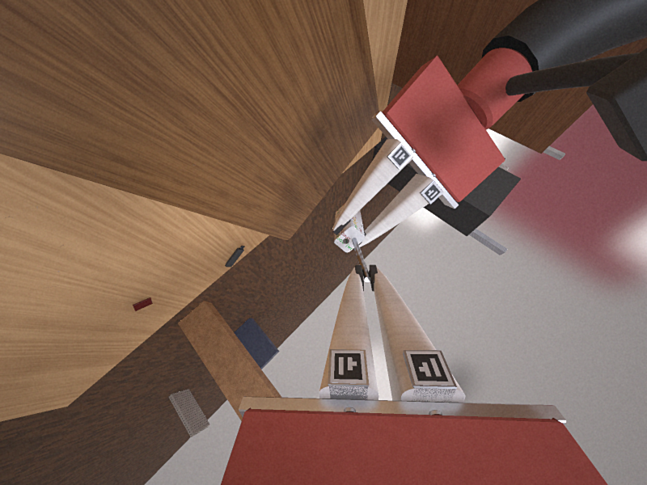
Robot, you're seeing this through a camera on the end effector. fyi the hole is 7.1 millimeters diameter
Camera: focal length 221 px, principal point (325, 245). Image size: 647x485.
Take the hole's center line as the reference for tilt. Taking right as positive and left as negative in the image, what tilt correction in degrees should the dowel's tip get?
6°
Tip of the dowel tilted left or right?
Left
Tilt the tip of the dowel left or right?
Right
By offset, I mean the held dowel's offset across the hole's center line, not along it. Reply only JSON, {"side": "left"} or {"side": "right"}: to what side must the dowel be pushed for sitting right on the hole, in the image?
{"side": "left"}
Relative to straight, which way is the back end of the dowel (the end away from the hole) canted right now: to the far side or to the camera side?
Camera side
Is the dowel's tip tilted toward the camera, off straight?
No.
